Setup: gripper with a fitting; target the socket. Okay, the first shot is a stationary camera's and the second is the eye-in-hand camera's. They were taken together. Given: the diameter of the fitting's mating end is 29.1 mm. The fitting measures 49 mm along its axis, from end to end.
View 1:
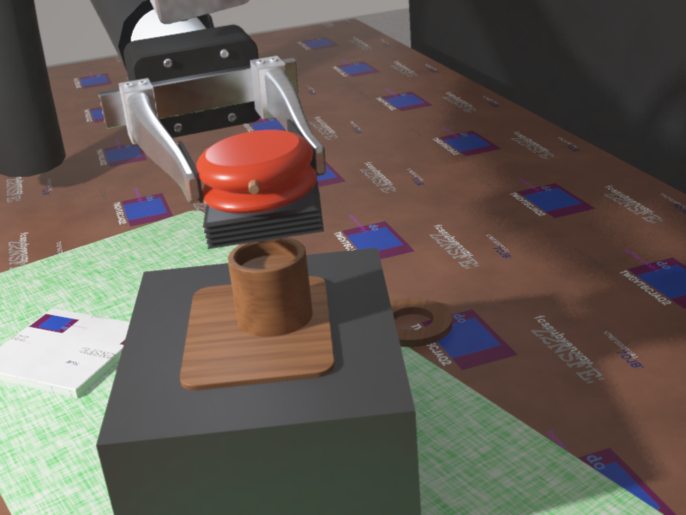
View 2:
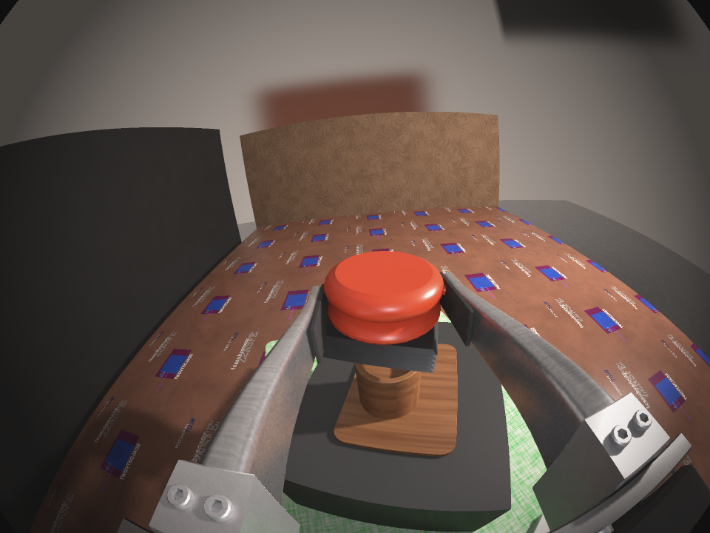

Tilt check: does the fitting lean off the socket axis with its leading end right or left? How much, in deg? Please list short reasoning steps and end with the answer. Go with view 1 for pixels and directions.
Leading end at (269, 235)
30 mm back along its center line: (258, 182)
If it were straight, that would be at (262, 181)
The difference has a component of 3.3 px left
At about 2.01 px/mm, that's 3.3 / 2.01 = 1.6 mm
Its top leans asin(1.6 / 30) = 3° that way, so its leading end points right
Final answer: 3° right

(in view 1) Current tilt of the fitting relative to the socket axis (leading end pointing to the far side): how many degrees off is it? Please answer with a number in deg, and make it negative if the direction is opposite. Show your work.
If it were straight, the fitting would be seen about 65° from end-on
It's seen about 64° from end-on
Its top leans 65 - 64 = 1° to the near side, so its leading end points to the far side
Final answer: 1

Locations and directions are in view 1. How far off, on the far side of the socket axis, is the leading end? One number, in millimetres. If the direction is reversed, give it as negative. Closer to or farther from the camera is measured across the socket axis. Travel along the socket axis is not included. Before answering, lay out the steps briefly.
View 1: leading end at (269, 235), socket at (266, 253)
View 2: leading end at (383, 346), socket at (388, 356)
Let g be the gap along the axis, d the offset away from view 1's camera, and s the offset to the right in view 1
s ≈ 2.5 mm
In view 1 it looks 8.6 mm out along the axis: 0.9 g + 0.44 d = 8.6
In view 2 it looks 5.8 mm out along the axis: 0.71 g - 0.7 d + 0.1 s = 5.8
Solving: g = 9.0 mm, d = 1.2 mm
Final answer: 1.2
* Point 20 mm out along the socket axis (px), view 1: (261, 218)
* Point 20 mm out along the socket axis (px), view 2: (387, 330)
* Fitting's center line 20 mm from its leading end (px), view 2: (383, 318)
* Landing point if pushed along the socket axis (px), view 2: (383, 357)
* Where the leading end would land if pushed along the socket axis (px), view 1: (271, 251)

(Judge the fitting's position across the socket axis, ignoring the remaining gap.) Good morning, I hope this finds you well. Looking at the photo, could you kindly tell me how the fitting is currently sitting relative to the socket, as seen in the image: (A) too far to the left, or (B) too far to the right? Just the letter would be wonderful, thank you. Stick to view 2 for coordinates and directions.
A

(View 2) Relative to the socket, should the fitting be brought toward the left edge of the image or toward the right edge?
It should be brought toward the right edge.
